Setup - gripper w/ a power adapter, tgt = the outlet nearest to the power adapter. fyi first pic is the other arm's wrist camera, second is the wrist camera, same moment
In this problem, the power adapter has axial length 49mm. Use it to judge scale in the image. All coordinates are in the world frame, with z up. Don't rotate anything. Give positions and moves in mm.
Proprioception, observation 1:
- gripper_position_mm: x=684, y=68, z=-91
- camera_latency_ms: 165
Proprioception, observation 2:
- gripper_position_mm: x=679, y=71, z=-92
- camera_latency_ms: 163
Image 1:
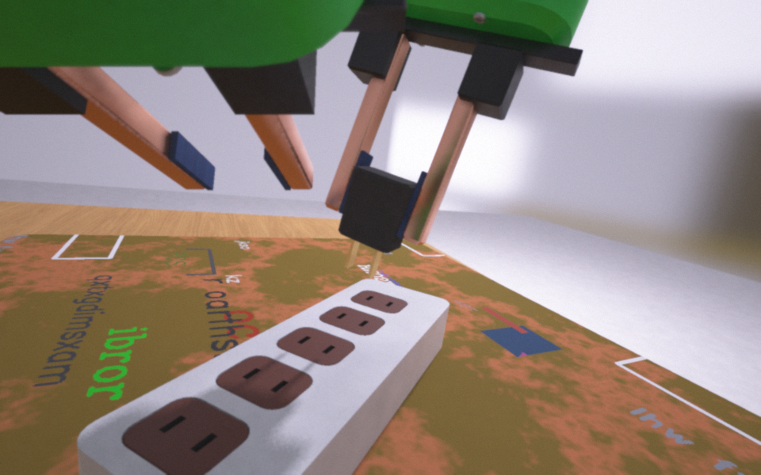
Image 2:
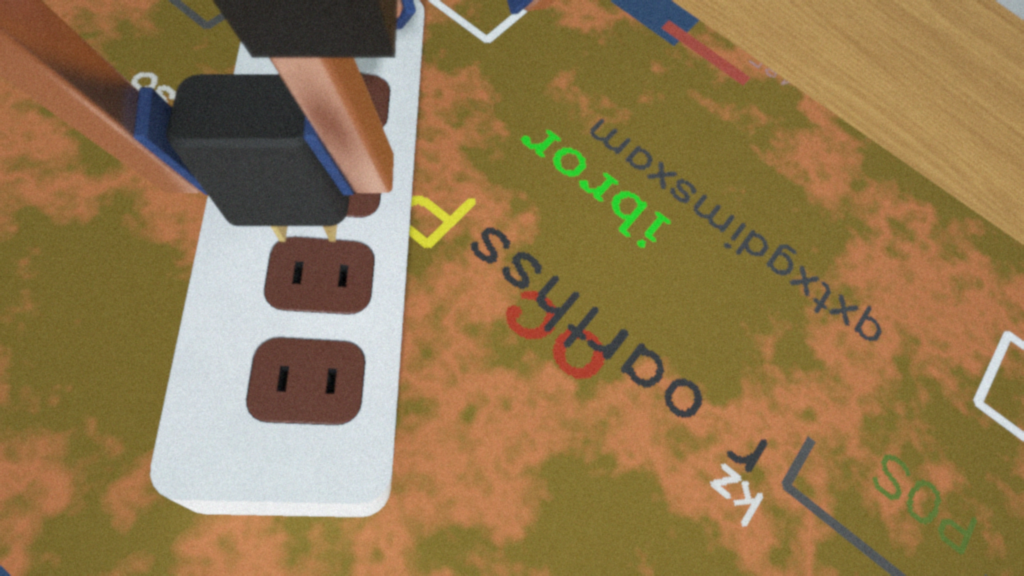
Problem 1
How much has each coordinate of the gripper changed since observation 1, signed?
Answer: x=-5, y=3, z=-1

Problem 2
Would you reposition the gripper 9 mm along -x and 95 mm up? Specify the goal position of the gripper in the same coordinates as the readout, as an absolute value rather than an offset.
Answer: x=670, y=71, z=3
